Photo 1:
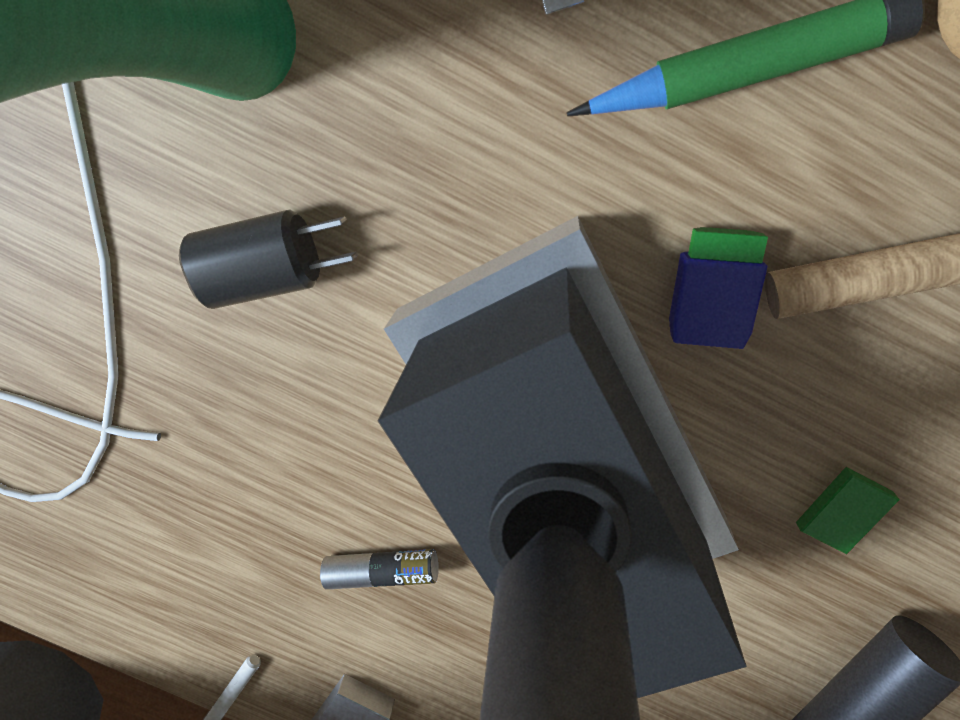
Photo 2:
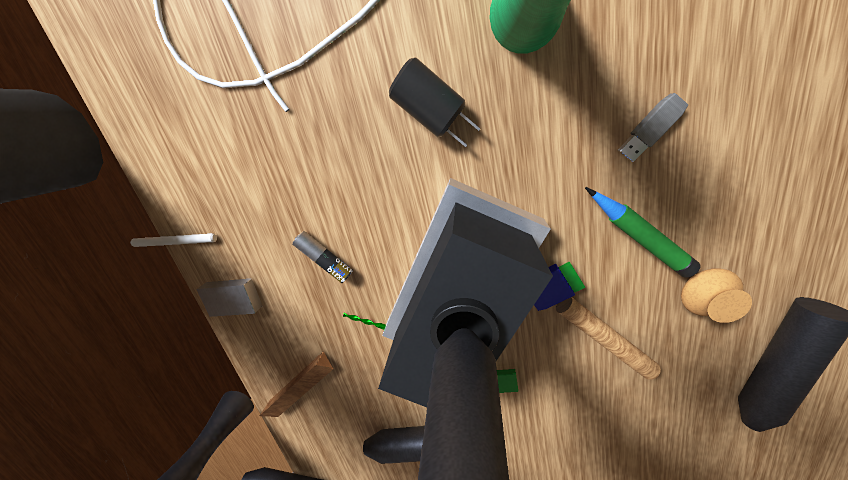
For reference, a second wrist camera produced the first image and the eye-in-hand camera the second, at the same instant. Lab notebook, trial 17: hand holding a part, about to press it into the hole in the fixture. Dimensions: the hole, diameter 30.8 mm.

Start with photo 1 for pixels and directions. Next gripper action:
It's lined up and straight, so push it straight in.
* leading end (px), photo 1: (558, 547)
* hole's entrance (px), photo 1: (558, 538)
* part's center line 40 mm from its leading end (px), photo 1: (559, 672)
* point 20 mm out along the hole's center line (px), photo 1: (559, 591)
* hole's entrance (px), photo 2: (464, 334)
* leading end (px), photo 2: (464, 339)
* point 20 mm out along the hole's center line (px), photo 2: (464, 360)
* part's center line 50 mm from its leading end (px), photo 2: (463, 420)
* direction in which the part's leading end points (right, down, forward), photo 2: [0.10, -0.40, 0.91]
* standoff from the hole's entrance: 3.6 mm
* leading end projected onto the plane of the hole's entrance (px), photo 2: (464, 334)
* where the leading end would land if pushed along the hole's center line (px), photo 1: (558, 538)
